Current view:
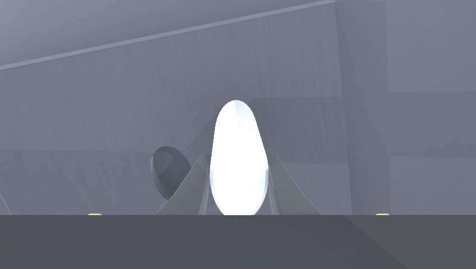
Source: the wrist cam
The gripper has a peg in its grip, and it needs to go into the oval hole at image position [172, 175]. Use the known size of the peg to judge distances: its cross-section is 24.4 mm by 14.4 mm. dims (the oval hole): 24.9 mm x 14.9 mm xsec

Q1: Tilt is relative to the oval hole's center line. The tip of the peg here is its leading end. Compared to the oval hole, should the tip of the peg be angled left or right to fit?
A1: Left.
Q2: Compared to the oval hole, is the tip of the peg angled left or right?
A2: Right.
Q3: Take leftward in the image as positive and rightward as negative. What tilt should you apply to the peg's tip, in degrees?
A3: 3.0°
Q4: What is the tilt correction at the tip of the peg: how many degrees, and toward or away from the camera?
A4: 11.0° toward the camera
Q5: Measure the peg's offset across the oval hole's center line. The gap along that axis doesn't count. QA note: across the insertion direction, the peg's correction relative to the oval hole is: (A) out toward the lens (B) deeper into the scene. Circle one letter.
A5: B
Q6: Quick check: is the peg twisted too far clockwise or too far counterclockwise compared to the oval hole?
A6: clockwise
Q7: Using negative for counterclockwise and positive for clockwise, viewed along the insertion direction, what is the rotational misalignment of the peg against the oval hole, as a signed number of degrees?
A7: +10.8°
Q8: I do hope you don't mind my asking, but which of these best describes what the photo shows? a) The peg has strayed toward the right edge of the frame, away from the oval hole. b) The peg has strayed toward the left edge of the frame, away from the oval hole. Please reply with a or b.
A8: a
